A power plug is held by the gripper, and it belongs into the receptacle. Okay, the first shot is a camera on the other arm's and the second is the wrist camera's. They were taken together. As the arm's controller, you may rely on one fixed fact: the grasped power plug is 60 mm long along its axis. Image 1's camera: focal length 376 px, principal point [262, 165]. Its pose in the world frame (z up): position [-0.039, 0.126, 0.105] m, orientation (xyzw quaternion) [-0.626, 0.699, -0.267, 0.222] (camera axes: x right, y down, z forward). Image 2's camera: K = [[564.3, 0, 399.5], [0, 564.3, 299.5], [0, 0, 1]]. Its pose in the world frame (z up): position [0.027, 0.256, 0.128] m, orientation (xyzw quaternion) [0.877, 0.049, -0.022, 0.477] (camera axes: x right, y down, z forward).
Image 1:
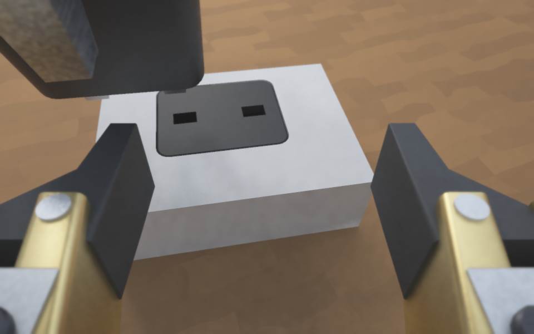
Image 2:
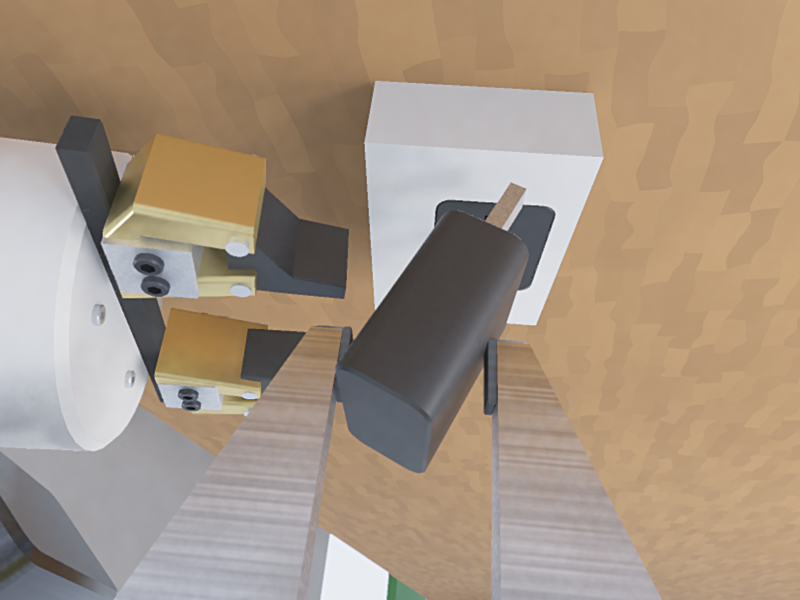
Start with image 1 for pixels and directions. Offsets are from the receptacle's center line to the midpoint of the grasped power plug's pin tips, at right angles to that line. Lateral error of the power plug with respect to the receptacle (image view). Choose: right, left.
Left
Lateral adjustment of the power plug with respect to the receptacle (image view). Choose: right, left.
Right
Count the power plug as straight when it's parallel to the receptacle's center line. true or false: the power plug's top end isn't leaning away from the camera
true
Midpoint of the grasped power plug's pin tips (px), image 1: [137, 91]
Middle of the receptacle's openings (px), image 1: [219, 114]
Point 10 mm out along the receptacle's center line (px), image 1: [217, 89]
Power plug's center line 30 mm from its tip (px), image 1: [109, 28]
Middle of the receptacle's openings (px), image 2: [487, 249]
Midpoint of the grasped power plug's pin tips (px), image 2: [509, 224]
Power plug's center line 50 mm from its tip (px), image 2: [408, 386]
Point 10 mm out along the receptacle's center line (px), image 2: [487, 277]
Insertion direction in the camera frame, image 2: [0.09, -0.84, 0.54]
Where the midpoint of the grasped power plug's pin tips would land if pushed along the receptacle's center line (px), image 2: [508, 193]
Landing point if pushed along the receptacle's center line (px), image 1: [144, 117]
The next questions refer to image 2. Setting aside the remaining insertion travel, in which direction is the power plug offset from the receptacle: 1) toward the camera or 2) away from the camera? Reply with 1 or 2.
1
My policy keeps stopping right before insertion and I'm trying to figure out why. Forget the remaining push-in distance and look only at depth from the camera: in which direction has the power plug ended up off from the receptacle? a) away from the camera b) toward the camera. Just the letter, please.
b
